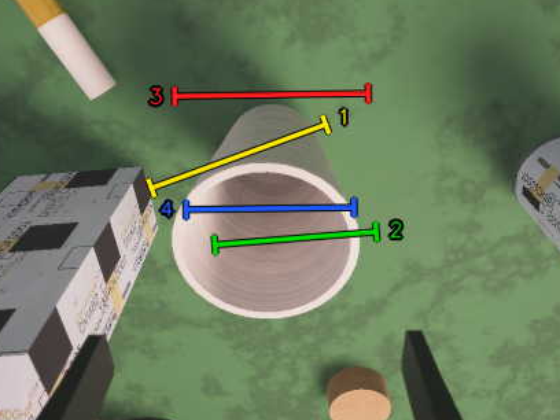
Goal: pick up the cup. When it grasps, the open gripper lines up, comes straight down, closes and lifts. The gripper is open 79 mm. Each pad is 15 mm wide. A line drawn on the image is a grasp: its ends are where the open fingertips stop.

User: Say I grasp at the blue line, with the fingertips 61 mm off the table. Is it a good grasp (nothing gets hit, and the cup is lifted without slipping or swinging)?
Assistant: Yes
